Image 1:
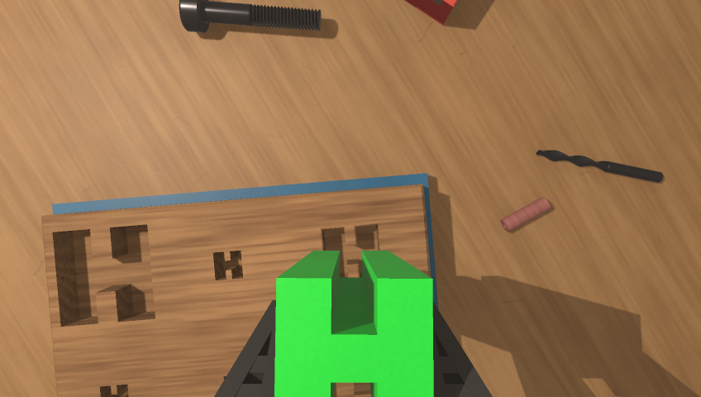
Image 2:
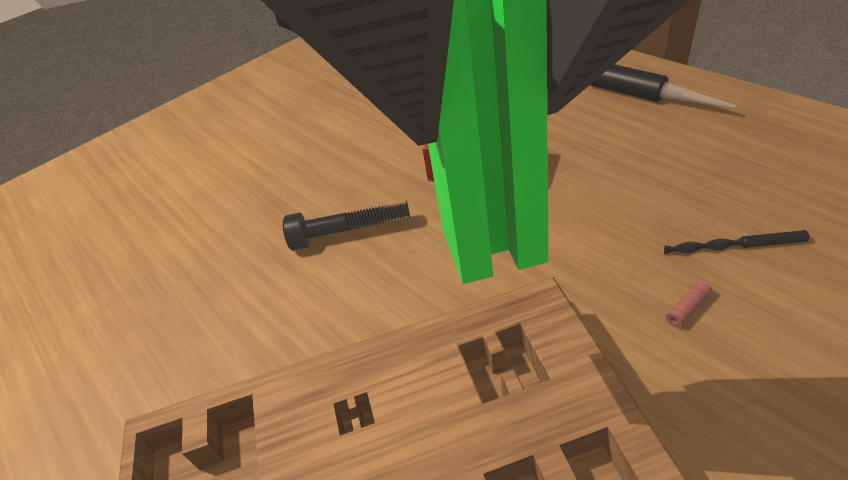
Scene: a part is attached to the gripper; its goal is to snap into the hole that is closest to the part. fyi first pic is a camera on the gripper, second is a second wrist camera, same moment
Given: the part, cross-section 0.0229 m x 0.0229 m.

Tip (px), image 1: (350, 288)
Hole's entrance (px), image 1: (352, 255)
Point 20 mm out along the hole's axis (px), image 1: (352, 262)
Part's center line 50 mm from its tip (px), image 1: (352, 326)
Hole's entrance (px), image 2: (502, 360)
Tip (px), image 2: (492, 245)
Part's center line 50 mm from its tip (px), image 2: (476, 72)
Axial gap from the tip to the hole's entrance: 60.7 mm
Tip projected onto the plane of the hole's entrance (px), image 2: (500, 363)
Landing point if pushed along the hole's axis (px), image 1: (349, 257)
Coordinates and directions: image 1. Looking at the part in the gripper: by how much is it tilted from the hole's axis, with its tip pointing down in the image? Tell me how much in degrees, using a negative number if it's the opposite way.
5
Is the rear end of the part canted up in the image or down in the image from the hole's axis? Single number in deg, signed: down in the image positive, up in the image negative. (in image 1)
-5
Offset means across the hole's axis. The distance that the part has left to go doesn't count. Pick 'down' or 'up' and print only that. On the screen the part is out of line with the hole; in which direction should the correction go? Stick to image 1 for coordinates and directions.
up
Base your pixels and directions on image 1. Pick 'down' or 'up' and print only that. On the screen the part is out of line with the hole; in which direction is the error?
down
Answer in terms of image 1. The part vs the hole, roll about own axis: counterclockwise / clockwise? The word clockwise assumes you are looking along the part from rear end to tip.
Clockwise
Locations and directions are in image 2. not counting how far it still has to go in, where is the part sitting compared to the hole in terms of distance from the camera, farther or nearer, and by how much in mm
nearer, 1.1 mm
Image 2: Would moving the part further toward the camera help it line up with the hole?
No
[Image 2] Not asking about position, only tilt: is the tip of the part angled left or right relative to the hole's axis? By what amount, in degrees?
Right, 1°
